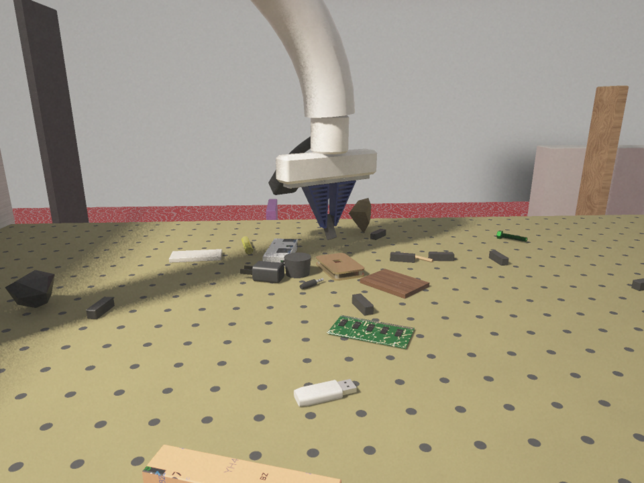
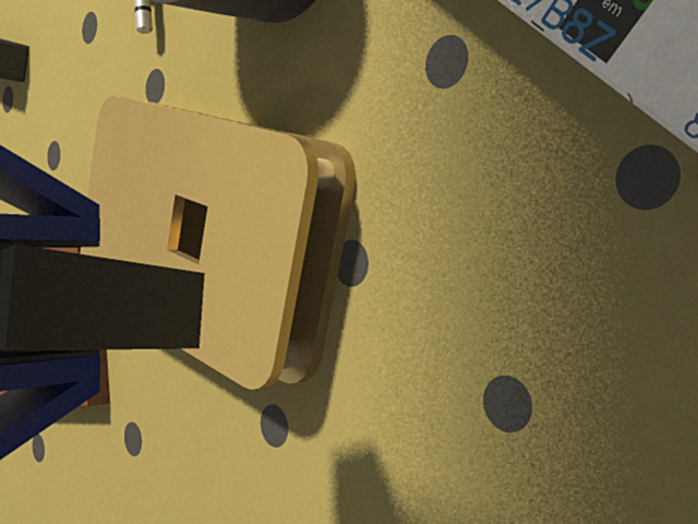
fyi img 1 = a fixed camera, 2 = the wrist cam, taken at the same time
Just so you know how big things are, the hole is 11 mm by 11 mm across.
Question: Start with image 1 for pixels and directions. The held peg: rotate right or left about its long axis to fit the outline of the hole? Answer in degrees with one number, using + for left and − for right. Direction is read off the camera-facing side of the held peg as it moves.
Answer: 15
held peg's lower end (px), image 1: (332, 238)
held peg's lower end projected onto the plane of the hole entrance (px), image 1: (332, 253)
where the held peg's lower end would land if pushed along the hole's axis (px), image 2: (288, 303)
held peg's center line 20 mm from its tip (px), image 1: (327, 224)
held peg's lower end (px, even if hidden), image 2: (173, 309)
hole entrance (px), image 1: (337, 261)
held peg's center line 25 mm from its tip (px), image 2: (37, 299)
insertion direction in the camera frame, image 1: [0.00, 0.96, 0.29]
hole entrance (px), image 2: (186, 228)

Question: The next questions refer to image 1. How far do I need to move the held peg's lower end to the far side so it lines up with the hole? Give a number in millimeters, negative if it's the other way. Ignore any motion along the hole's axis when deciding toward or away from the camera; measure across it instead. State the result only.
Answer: -30
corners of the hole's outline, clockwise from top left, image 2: (175, 194), (208, 206), (198, 264), (166, 250)
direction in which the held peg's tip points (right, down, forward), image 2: [0.38, 0.10, 0.92]

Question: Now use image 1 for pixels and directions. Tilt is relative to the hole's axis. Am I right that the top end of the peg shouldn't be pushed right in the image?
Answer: No

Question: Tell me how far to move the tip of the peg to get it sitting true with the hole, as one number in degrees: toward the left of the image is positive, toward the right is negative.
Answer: 17°
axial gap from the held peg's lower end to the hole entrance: 22 mm

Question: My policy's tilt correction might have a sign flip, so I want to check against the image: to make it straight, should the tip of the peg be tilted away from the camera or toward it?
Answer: The tip should be tilted away from the camera.

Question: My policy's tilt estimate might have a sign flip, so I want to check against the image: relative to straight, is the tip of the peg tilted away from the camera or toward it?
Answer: The tip is tilted toward the camera.
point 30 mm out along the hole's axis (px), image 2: (26, 222)
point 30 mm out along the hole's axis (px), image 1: (337, 239)

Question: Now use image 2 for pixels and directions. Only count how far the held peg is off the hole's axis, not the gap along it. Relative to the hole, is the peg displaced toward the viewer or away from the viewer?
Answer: Toward the viewer
